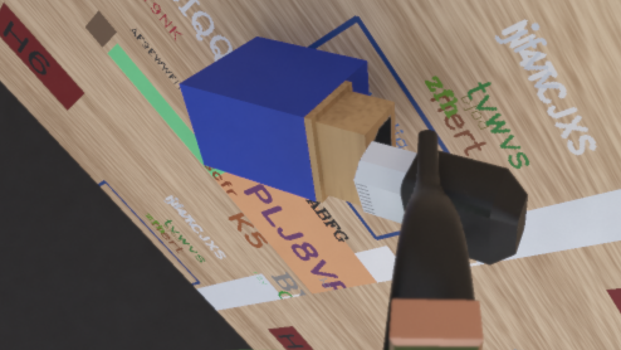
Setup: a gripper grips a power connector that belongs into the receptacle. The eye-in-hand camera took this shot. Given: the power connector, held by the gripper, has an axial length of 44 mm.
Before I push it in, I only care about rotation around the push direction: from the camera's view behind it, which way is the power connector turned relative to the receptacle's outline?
Counterclockwise
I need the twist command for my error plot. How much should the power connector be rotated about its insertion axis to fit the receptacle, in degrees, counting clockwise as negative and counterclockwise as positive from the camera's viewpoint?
-13°
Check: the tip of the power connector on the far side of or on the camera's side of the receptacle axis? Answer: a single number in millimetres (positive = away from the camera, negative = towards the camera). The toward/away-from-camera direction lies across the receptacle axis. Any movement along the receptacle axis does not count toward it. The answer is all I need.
-10.3
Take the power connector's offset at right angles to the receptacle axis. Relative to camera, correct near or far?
Far
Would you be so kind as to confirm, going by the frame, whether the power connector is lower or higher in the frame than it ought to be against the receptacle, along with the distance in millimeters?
Lower, 8.0 mm
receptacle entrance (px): [382, 155]
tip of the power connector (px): [368, 180]
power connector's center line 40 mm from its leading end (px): [505, 220]
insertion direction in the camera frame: [-0.92, -0.24, 0.31]
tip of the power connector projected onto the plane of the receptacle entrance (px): [361, 178]
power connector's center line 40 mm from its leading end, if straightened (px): [505, 222]
